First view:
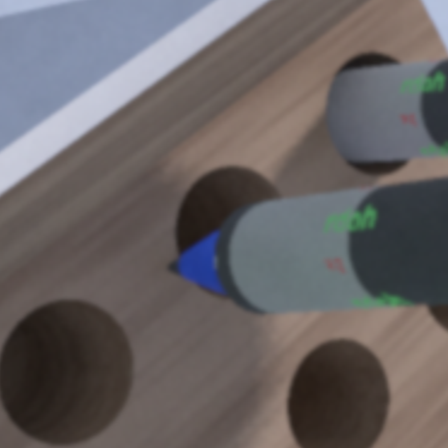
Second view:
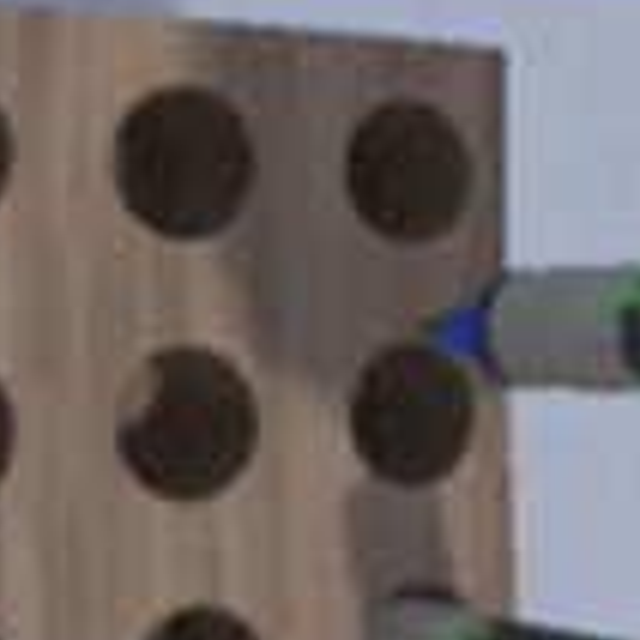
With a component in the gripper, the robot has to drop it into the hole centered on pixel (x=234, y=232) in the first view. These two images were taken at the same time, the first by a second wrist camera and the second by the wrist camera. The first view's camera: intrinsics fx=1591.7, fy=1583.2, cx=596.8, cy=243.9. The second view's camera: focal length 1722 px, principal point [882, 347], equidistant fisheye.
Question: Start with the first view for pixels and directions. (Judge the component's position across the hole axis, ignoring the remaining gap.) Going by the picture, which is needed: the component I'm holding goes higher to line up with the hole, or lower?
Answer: higher
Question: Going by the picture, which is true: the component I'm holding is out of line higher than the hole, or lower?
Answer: lower
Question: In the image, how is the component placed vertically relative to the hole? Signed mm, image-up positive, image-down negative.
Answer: -4.8 mm
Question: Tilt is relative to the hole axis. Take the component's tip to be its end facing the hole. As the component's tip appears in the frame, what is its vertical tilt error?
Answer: Tip tilted down
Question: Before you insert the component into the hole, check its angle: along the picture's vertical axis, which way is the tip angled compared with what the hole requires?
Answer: Down
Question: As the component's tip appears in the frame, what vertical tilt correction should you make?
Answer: Tip tilted up
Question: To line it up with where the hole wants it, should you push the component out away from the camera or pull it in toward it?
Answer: Push out
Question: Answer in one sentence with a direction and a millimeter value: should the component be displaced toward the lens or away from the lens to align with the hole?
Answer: It should be displaced 10.0 mm away from the lens.
